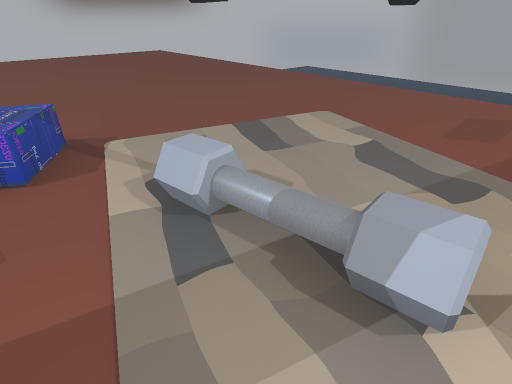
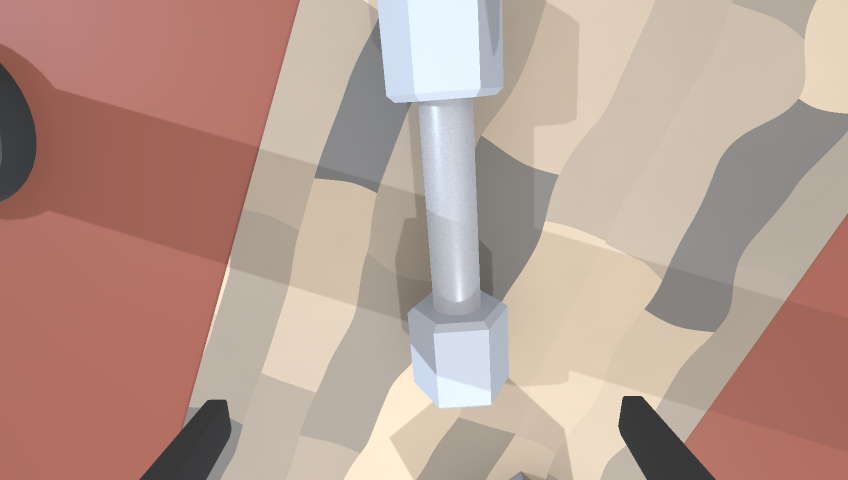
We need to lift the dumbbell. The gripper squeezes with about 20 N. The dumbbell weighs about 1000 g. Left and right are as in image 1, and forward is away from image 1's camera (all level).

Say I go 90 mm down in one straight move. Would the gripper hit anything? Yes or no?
No
